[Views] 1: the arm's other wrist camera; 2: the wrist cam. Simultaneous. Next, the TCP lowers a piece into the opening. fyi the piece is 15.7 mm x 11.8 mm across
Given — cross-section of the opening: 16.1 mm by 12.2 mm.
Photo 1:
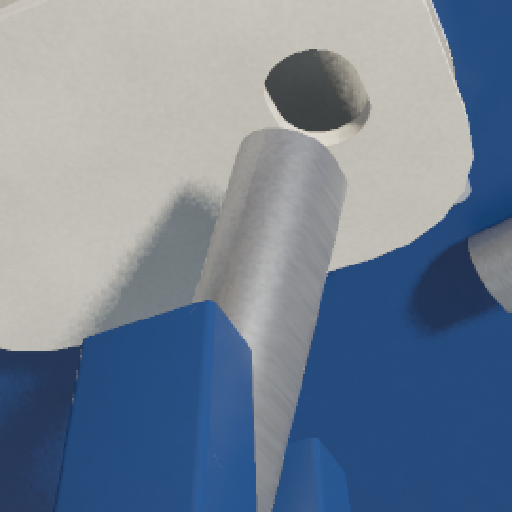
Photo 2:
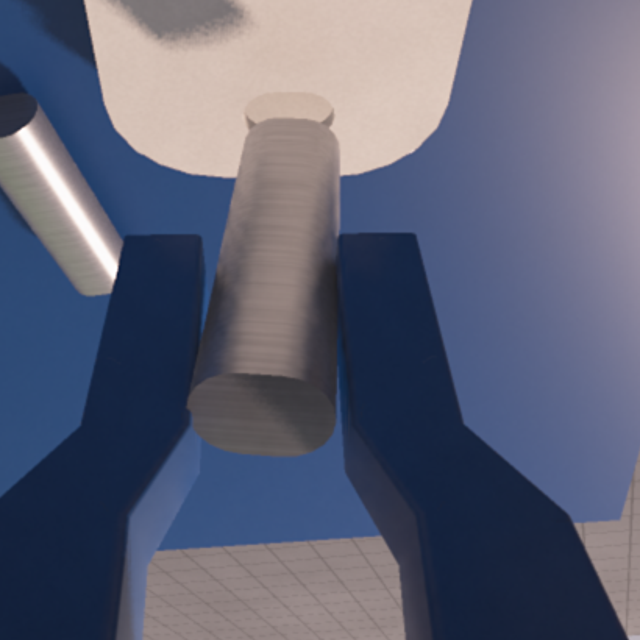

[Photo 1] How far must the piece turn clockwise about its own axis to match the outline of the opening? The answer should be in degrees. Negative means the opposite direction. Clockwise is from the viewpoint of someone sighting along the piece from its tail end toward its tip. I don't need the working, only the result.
1
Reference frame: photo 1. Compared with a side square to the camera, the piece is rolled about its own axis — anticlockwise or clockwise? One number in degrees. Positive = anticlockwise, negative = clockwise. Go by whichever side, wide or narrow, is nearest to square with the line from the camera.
32
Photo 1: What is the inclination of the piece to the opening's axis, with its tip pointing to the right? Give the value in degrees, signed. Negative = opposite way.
16
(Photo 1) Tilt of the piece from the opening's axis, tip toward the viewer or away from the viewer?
toward
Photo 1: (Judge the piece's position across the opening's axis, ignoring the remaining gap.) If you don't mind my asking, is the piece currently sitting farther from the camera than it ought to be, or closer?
farther
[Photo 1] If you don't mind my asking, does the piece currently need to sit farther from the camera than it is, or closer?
closer
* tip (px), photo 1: (293, 168)
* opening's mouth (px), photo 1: (317, 100)
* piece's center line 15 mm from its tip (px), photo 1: (265, 274)
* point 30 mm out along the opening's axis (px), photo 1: (336, 277)
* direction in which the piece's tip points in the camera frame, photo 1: [0.26, -0.84, 0.48]
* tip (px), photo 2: (291, 150)
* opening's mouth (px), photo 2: (288, 116)
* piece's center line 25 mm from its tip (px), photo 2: (281, 241)
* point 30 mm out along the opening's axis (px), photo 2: (293, 260)
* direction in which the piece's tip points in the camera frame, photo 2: [0.09, -0.47, 0.88]
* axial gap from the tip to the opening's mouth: 11.2 mm
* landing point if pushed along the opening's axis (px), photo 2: (289, 101)
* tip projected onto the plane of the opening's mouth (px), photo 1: (289, 109)
